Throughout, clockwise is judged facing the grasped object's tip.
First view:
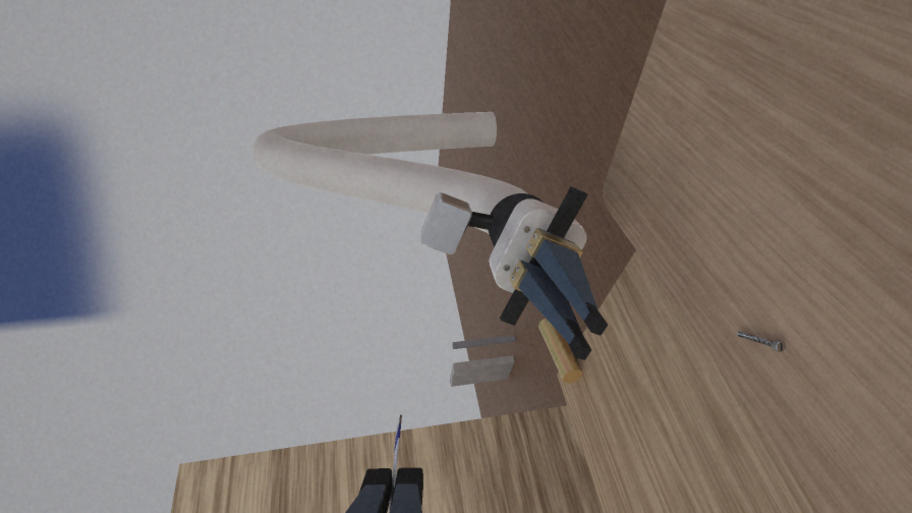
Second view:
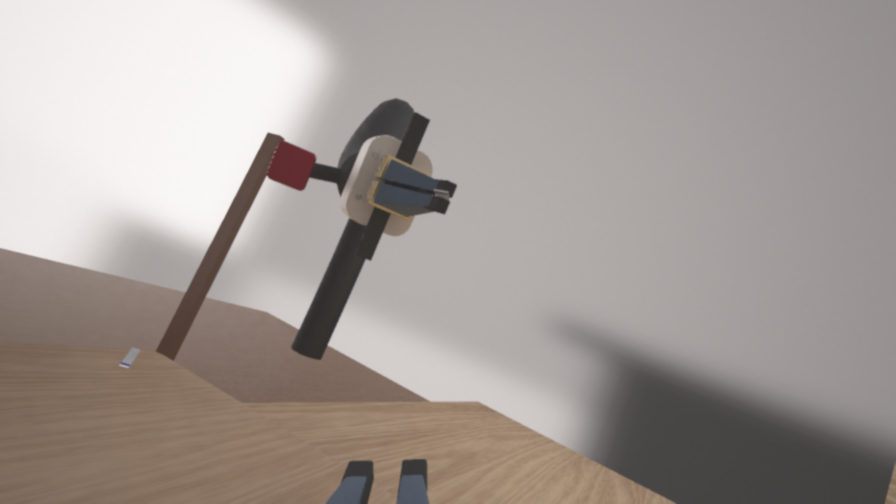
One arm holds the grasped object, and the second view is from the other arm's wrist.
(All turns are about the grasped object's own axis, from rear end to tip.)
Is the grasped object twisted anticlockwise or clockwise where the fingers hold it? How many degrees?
anticlockwise, 13 degrees
